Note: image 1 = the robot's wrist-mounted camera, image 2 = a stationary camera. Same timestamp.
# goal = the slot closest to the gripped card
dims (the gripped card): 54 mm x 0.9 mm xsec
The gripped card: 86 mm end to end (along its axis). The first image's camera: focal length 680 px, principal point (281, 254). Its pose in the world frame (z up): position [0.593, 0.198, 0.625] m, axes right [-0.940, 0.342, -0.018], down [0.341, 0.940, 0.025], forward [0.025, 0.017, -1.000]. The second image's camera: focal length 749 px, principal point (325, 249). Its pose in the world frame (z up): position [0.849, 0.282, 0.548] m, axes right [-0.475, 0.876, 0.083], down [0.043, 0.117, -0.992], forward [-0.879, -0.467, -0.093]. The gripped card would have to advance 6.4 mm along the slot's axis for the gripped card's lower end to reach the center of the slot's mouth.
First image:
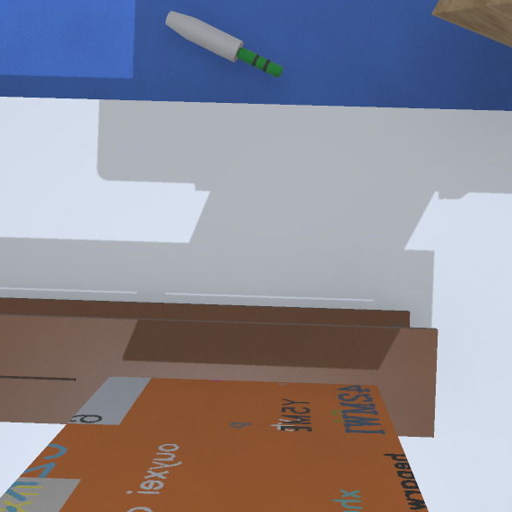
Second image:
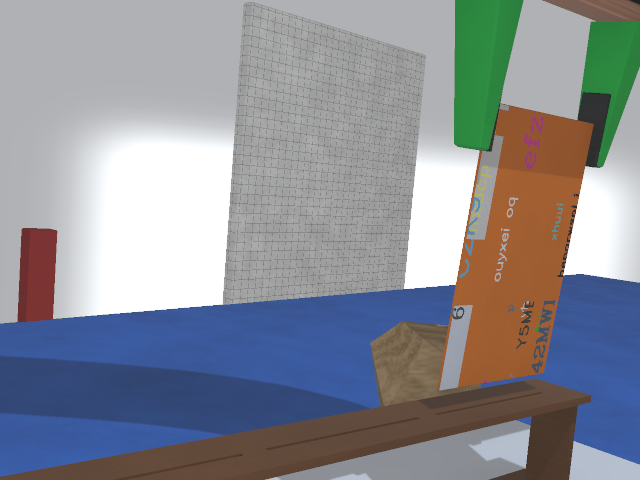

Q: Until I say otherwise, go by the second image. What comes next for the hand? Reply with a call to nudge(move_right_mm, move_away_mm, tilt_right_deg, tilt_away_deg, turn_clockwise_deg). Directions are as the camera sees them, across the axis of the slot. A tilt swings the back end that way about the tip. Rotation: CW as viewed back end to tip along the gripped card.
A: nudge(0.3, -2.2, -4, 3, 0)
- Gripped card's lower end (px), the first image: (243, 382)
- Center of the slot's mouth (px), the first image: (237, 383)
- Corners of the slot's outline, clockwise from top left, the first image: (114, 376), (361, 384), (361, 390), (114, 382)
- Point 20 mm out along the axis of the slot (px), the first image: (228, 406)
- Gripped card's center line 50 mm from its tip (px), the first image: (215, 499)
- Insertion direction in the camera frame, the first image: [0.02, -0.02, 1.00]
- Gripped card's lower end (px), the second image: (494, 381)
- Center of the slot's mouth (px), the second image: (492, 402)
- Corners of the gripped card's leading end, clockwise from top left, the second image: (440, 389), (539, 373), (541, 374), (442, 390)
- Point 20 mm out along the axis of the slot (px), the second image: (499, 341)
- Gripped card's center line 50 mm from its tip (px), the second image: (523, 229)
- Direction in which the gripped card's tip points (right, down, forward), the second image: [-0.15, 0.98, 0.16]
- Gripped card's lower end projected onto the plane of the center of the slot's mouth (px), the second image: (491, 400)
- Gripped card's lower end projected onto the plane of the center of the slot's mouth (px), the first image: (245, 376)
